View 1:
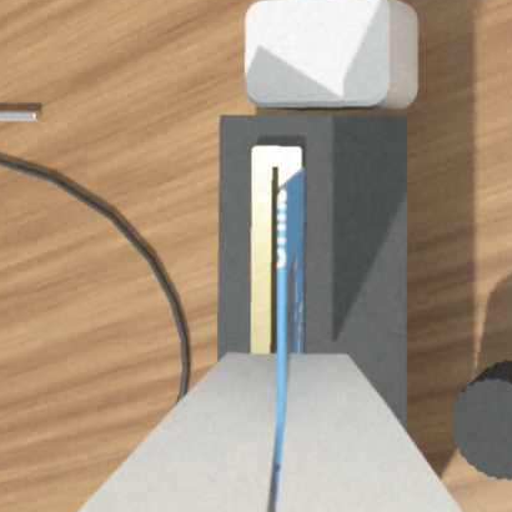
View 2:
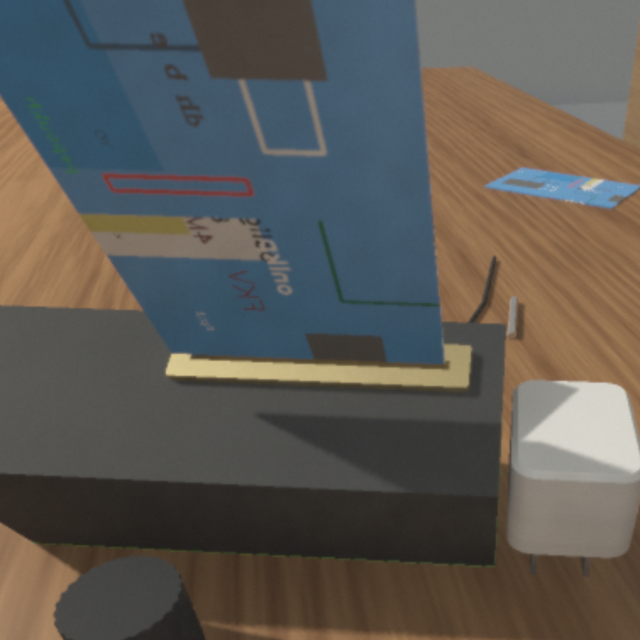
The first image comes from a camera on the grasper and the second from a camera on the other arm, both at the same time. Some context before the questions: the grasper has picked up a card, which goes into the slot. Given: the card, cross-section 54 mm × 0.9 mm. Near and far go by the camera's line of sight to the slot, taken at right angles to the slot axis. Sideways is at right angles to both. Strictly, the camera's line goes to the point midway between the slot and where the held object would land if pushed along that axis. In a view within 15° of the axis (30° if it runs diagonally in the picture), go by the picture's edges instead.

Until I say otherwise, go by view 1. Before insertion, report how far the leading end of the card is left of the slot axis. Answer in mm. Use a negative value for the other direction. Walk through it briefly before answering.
Leading end at (301, 294), slot at (275, 290)
Gap along the axis ≈ 8.5 mm
Pushed straight in, it lands at (302, 287)
Its miss has a component of 26.9 px right
Scale that way ≈ 4.47 px/mm
Offset = 26.9 / 4.47 = 6.0 mm
So: -6.0
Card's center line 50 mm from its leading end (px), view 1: (292, 349)
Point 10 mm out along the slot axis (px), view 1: (272, 297)
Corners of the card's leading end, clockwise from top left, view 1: (300, 174), (304, 174), (302, 415), (298, 415)
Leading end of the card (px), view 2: (307, 357)
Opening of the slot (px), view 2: (319, 360)
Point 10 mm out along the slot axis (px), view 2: (307, 328)
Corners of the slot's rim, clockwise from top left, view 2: (192, 350), (449, 360), (448, 369), (190, 359)
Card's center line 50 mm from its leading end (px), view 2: (212, 107)
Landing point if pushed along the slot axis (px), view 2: (317, 383)

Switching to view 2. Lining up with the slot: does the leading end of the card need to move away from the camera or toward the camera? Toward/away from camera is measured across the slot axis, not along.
Away

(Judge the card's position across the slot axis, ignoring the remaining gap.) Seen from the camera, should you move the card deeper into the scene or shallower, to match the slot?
Deeper
